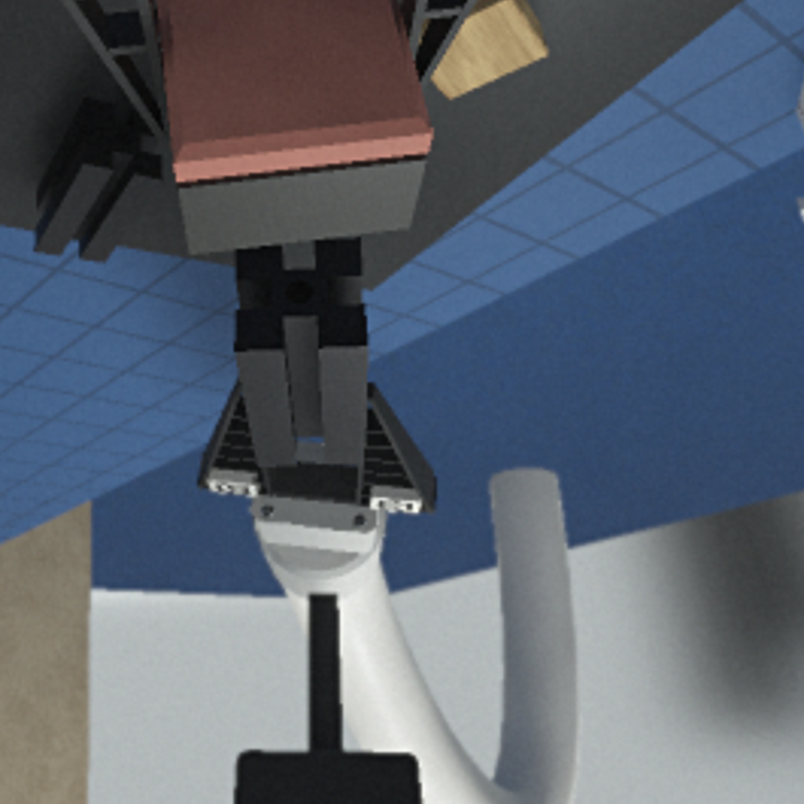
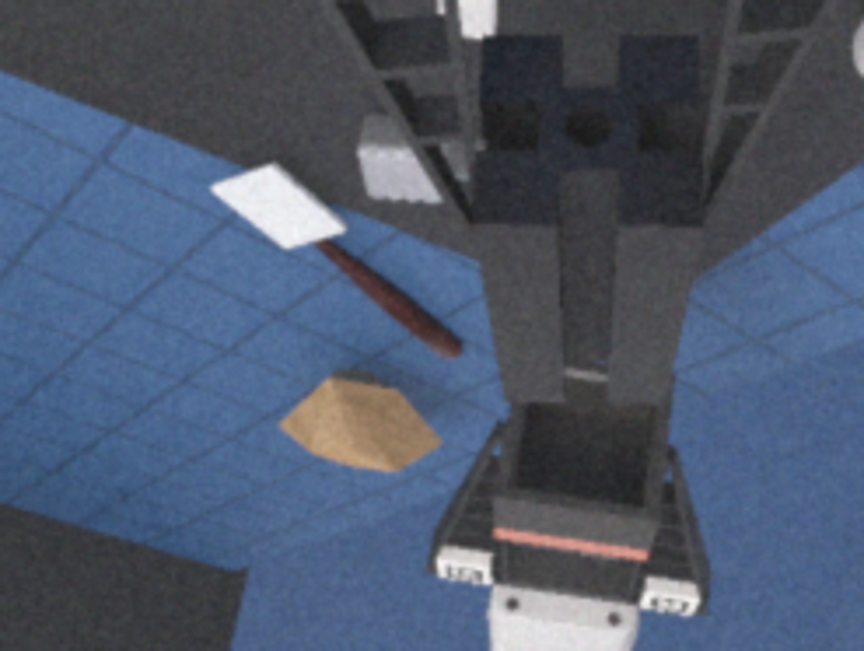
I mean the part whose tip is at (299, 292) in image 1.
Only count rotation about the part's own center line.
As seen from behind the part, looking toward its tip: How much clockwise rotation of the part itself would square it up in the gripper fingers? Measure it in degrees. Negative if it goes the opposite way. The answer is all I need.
-8
